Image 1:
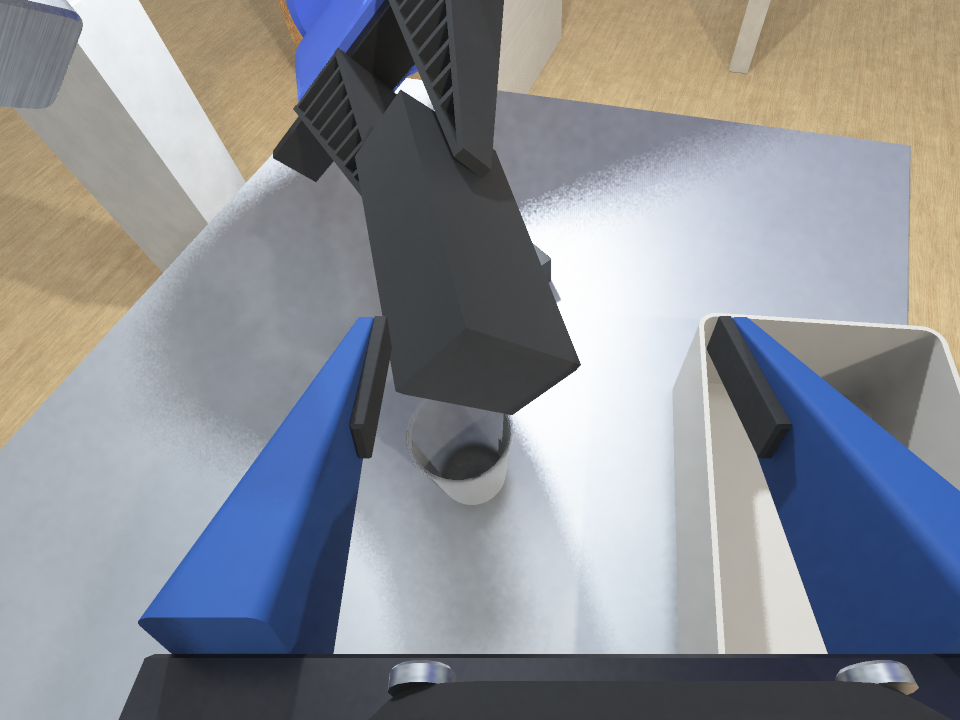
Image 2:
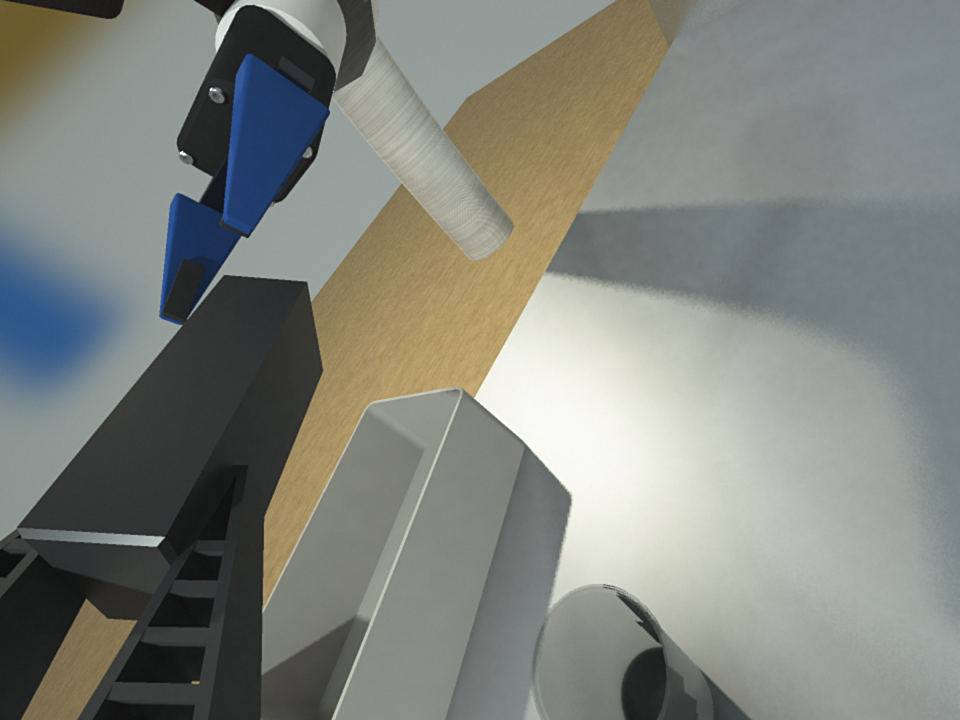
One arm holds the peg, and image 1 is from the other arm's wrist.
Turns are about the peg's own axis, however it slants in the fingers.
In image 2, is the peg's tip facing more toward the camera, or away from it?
Away
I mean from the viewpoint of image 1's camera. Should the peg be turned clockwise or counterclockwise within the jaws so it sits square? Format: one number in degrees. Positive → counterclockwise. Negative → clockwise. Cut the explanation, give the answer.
-6
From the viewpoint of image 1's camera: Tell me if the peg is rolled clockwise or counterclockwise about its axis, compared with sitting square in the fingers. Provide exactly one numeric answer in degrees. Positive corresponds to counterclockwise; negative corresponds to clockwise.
+6
